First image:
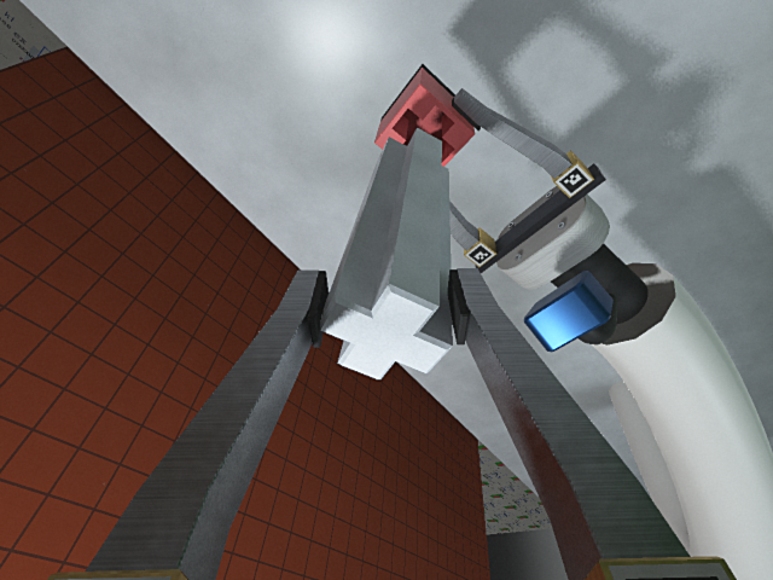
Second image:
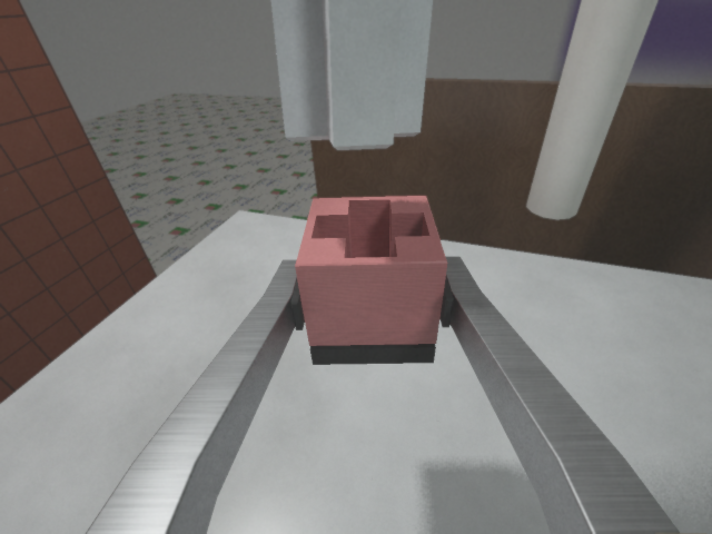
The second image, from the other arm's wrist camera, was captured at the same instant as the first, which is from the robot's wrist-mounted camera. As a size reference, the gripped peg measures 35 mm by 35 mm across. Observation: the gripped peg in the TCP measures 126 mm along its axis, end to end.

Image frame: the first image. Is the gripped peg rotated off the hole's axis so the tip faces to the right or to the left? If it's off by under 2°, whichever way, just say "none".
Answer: none
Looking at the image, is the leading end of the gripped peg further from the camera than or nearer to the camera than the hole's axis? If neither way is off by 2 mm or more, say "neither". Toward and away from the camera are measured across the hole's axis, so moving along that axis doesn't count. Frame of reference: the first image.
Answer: Further
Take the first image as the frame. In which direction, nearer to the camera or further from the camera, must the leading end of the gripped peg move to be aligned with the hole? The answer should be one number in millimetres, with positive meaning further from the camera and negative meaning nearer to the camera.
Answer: -2.5
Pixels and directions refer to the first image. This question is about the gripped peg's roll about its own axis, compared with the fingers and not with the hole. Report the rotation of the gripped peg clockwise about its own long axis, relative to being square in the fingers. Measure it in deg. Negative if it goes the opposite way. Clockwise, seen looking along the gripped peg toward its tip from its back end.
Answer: 26
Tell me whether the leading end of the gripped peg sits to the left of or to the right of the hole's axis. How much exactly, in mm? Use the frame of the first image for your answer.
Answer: Left, 4.7 mm
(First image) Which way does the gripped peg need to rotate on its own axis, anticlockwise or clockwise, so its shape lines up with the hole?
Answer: Clockwise
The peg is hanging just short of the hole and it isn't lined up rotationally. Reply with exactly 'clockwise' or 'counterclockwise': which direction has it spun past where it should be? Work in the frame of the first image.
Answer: counterclockwise
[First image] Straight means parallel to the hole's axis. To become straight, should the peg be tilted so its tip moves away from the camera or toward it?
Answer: It should be tilted so its tip moves toward the camera.
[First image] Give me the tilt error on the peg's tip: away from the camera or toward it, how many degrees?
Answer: Away from the camera, 4°
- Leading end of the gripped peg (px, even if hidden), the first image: (413, 164)
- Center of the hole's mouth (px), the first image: (423, 138)
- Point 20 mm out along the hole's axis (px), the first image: (422, 153)
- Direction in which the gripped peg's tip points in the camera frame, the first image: [0.10, -0.63, 0.77]
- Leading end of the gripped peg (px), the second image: (350, 133)
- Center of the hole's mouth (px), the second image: (370, 225)
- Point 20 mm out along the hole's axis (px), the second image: (368, 162)
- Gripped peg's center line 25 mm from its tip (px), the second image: (349, 22)
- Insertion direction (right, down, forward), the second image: [0.03, 0.80, 0.59]
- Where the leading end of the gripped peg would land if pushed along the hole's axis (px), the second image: (354, 221)
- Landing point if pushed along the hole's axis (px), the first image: (415, 142)
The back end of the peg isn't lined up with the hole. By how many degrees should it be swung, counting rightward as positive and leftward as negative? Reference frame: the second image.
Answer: -2°
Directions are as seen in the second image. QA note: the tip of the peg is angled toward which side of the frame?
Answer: Left
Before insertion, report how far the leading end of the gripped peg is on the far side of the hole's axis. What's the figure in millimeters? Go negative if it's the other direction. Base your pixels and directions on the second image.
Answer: 2.4
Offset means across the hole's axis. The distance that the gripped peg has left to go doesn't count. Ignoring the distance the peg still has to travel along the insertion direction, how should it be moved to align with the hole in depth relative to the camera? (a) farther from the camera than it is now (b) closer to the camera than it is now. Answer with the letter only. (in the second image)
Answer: b
